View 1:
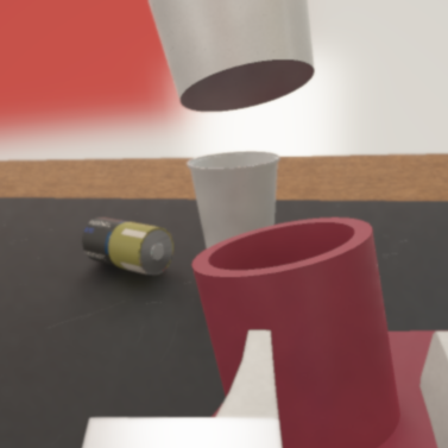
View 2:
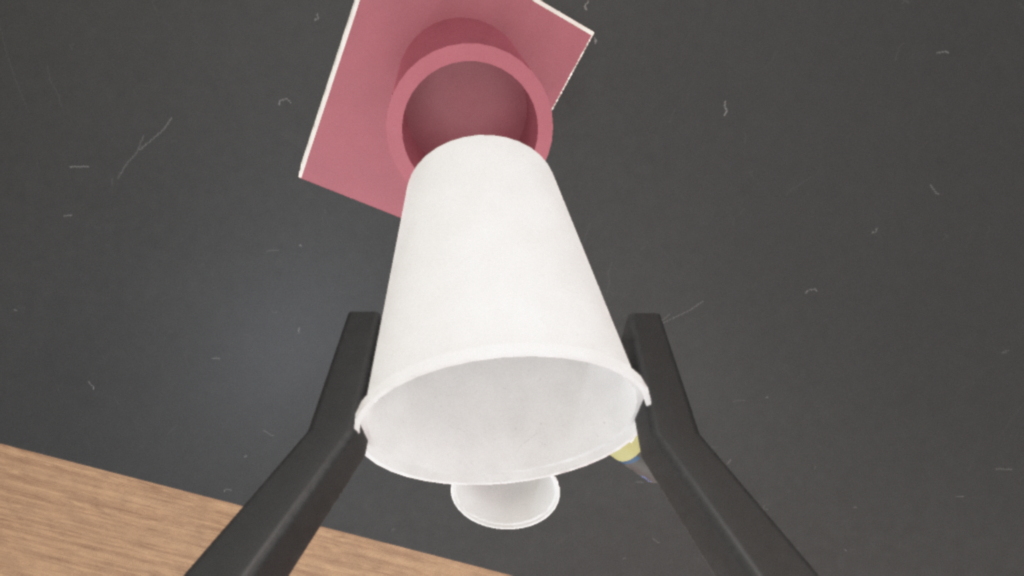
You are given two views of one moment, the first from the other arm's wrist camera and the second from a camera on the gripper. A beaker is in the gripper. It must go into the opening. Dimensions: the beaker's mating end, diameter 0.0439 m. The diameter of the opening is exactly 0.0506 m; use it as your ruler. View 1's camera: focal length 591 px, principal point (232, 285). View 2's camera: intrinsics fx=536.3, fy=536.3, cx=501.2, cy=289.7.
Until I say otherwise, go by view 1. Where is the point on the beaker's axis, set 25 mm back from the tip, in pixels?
(231, 11)
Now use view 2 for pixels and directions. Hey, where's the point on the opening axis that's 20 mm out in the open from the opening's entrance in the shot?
(474, 151)
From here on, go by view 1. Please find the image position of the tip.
(247, 88)
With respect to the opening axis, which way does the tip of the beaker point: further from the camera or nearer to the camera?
Nearer
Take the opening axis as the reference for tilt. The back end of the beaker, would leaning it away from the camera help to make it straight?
No
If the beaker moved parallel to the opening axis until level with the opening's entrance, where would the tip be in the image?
(278, 242)
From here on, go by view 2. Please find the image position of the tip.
(481, 198)
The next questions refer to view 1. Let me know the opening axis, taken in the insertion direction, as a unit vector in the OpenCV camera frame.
[0.22, 0.93, 0.30]
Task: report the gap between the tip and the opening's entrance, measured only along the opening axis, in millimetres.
51.7 mm
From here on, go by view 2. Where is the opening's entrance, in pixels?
(470, 133)
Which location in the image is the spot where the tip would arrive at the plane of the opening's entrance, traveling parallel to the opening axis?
(471, 142)
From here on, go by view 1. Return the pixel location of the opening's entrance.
(280, 244)
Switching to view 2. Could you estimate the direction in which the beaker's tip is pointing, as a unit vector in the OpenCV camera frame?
[-0.09, -0.77, 0.63]
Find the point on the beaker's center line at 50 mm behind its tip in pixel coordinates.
(495, 339)
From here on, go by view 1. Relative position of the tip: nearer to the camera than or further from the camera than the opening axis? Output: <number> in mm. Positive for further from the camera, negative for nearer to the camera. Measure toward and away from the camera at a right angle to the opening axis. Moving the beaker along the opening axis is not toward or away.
3.3
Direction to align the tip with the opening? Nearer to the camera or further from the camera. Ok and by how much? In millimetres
Nearer, 3.3 mm
